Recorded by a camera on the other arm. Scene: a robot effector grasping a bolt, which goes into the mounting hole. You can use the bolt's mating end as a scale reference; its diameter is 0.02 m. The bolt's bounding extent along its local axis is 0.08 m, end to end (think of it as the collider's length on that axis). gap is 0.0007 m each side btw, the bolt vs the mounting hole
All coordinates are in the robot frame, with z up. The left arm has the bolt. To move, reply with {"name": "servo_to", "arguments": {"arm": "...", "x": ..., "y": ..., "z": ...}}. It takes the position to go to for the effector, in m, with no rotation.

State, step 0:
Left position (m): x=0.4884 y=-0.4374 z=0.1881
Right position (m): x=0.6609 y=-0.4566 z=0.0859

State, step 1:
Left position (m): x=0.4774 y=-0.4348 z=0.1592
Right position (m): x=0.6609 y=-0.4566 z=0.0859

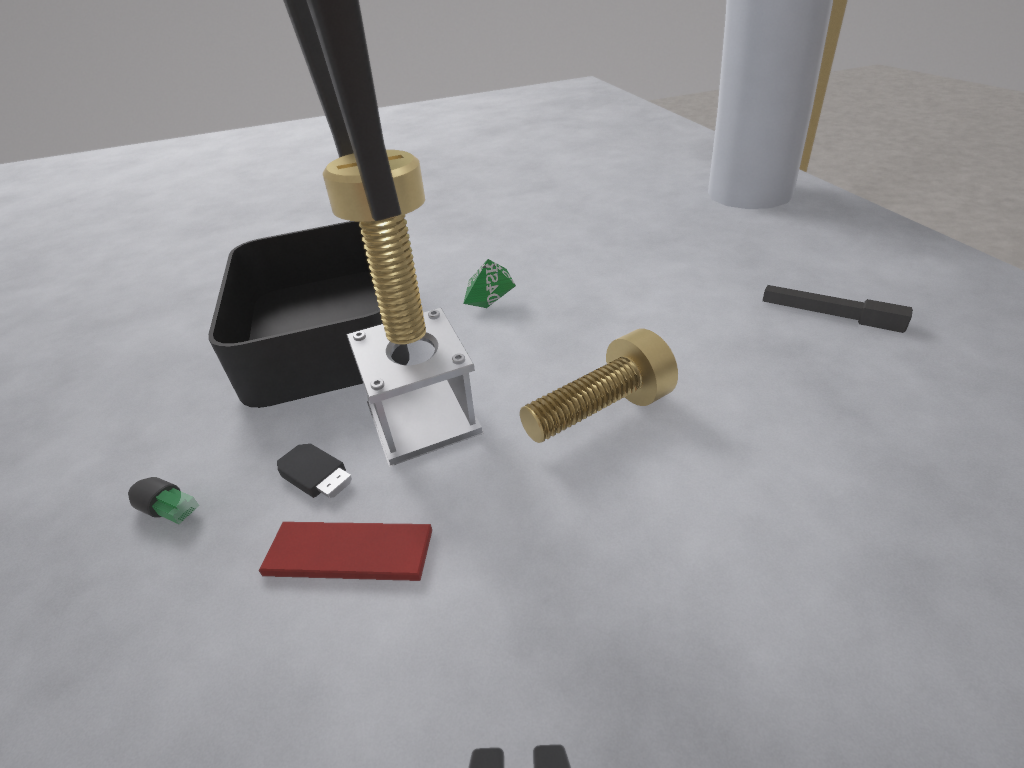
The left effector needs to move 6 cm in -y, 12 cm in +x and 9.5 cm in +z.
{"name": "servo_to", "arguments": {"arm": "left", "x": 0.5974, "y": -0.4948, "z": 0.2542}}

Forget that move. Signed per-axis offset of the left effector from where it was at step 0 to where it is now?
x=-0.0110 y=0.0026 z=-0.0289
